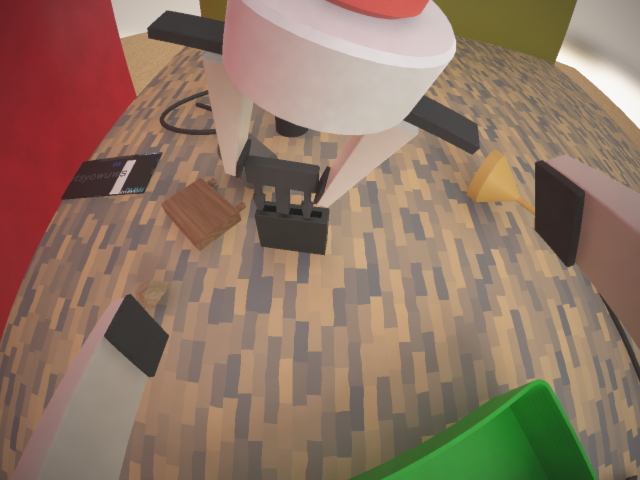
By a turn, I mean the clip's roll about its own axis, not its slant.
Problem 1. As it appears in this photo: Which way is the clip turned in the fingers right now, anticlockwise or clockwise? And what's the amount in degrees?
clockwise, 2°

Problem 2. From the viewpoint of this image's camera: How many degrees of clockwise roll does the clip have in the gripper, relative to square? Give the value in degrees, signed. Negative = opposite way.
2

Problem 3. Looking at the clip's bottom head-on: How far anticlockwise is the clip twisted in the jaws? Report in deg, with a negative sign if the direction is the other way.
2
